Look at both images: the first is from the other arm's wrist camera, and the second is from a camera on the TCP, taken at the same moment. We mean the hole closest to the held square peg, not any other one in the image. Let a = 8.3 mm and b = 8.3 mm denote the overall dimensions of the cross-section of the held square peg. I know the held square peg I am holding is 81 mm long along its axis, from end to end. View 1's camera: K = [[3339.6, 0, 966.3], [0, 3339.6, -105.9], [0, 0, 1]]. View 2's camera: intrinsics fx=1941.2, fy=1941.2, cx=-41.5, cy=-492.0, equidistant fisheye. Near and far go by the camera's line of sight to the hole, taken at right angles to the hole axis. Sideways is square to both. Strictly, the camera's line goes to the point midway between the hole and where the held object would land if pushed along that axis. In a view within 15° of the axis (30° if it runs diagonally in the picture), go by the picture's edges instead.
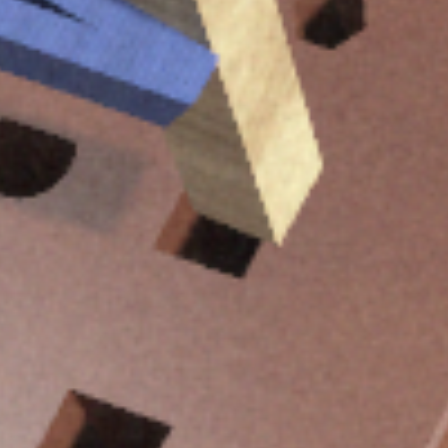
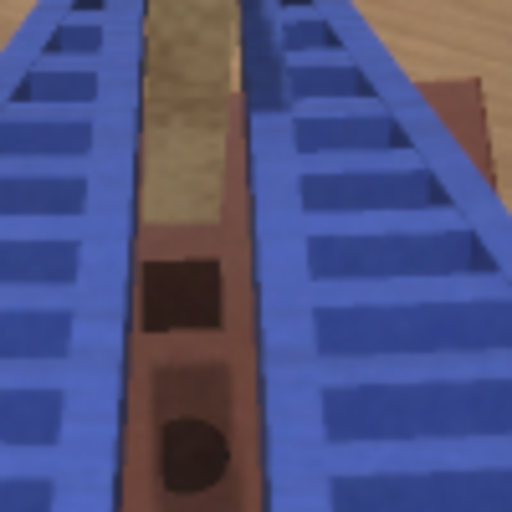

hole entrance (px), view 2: (181, 295)
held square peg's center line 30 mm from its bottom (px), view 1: (211, 47)
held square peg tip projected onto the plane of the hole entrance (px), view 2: (182, 244)
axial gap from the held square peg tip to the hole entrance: 12 mm

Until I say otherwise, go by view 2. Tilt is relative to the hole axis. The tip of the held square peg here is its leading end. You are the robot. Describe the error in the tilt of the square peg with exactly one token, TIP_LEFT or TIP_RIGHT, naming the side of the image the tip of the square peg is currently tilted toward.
TIP_LEFT

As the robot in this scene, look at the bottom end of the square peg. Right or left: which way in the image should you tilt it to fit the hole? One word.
right
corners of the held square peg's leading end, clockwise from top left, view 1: (238, 131), (322, 166), (278, 246), (193, 210)
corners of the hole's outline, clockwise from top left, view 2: (139, 261), (220, 258), (224, 329), (141, 332)

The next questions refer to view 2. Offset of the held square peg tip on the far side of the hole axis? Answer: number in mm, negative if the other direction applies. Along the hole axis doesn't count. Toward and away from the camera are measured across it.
7

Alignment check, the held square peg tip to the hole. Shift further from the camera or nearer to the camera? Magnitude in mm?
nearer, 7 mm
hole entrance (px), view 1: (220, 220)

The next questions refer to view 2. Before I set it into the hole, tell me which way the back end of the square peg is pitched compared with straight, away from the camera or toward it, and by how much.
Away from the camera by 5.3°

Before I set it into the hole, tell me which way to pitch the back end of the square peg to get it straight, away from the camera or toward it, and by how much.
Toward the camera by 5.3°
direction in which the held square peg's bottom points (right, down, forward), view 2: [0.06, 0.82, 0.56]
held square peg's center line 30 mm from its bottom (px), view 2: (189, 18)
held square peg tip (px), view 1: (258, 188)
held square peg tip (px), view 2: (181, 192)
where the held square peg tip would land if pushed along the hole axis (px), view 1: (284, 246)
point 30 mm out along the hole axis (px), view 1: (147, 67)
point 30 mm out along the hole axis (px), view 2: (180, 161)

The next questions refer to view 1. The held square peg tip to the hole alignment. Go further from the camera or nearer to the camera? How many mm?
further, 5 mm

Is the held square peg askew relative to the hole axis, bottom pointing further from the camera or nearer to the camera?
further
